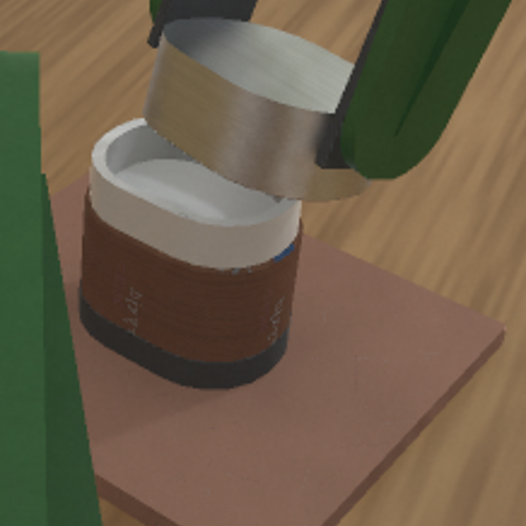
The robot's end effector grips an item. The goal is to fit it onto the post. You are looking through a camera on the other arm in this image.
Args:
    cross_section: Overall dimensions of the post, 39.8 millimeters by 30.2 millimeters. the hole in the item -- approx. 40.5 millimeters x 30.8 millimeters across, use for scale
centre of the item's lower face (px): [253, 145]
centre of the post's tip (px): [196, 167]
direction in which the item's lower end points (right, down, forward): [-0.19, 0.90, 0.38]
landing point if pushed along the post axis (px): [248, 192]

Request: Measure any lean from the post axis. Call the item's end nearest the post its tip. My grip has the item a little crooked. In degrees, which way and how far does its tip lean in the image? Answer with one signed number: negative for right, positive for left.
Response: 8°

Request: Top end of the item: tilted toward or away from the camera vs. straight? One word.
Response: away

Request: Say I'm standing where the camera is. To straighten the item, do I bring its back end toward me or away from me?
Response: Toward

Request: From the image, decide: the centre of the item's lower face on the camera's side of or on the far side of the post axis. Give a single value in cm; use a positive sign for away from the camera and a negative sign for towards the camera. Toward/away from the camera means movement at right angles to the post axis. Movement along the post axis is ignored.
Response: -0.6

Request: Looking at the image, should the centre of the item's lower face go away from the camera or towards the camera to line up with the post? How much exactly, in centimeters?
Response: away, 0.6 cm

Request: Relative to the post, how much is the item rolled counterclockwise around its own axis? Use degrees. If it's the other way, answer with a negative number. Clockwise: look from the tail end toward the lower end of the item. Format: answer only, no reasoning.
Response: -17
